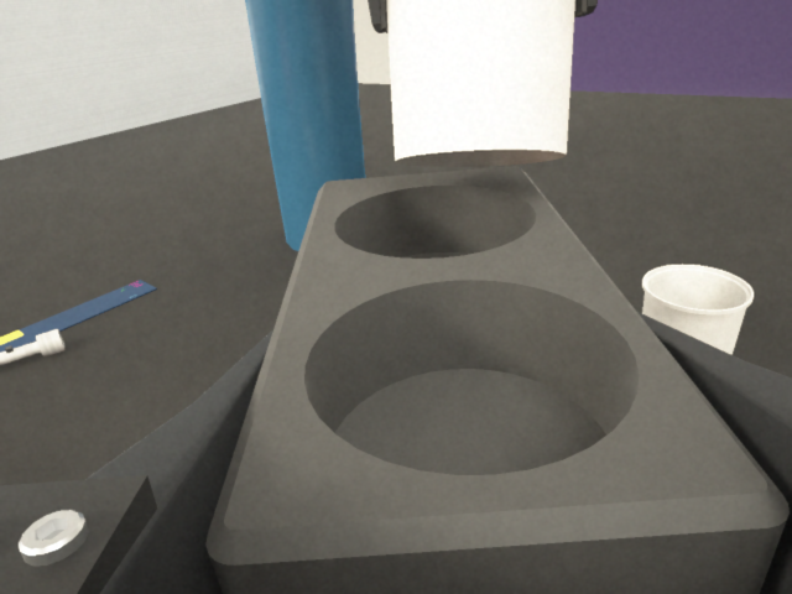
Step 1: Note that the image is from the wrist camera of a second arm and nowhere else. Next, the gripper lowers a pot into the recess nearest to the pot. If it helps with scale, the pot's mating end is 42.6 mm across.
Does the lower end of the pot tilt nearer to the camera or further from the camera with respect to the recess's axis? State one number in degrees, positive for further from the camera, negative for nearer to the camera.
-21

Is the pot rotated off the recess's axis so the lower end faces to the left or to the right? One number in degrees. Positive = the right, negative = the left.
-1

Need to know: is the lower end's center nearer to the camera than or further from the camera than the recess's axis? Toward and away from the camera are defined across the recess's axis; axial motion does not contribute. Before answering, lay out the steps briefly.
Lower end at [478, 159], recess at [433, 216]
Gap along the axis ≈ 11.3 mm
Pushed straight in, it lands at [479, 201]
Its miss has a component of 12.7 px further from the camera
Scale that way ≈ 1.34 px/mm
Offset = 12.7 / 1.34 = 9.5 mm
So: Further

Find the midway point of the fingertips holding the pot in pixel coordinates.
[480, 23]

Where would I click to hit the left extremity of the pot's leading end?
[396, 162]

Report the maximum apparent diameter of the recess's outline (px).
202 px

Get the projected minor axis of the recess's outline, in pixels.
72 px

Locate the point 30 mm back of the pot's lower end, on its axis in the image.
[478, 35]

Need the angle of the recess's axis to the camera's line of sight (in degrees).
69°

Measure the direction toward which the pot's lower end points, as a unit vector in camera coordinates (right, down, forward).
[0.02, 0.99, 0.14]
